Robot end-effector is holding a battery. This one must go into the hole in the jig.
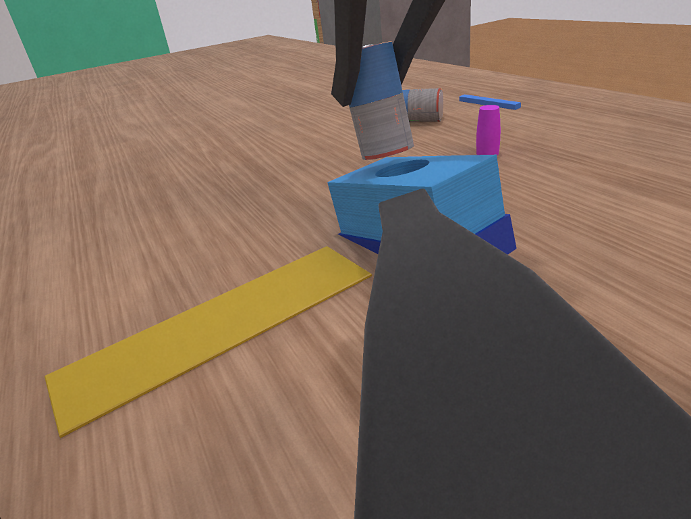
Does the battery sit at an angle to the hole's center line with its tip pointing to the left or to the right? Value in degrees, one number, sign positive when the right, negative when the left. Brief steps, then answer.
Tip at (388, 152)
50 mm back along its center line: (368, 69)
If it were straight, that would be at (369, 68)
The difference has a component of 0.8 px to the left
At about 1.72 px/mm, that's 0.8 / 1.72 = 0.5 mm
Its rear end leans asin(0.5 / 50) = 1° that way, so its tip points to the right
Final answer: 1

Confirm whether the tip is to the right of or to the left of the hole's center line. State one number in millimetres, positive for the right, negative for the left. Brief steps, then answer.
Tip at (388, 152), hole at (401, 168)
Gap along the axis ≈ 9.5 mm
Pushed straight in, it lands at (391, 167)
Its miss has a component of 10.2 px to the left
Scale that way ≈ 1.63 px/mm
Offset = 10.2 / 1.63 = 6.3 mm
Final answer: -6.3

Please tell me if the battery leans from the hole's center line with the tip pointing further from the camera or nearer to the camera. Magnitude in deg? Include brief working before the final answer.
If it were straight, the battery would be seen about 80° from end-on
It's seen about 82° from end-on
Its rear end leans 82 - 80 = 2° further from the camera, so its tip points nearer to the camera
Final answer: 2° nearer

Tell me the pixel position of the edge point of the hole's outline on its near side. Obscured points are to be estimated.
(403, 174)

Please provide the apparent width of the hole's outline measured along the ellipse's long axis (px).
56

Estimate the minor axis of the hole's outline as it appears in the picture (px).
12

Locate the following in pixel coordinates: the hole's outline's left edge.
(375, 174)

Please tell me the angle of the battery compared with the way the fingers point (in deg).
46

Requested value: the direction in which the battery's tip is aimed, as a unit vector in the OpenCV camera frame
[0.26, 0.91, 0.32]
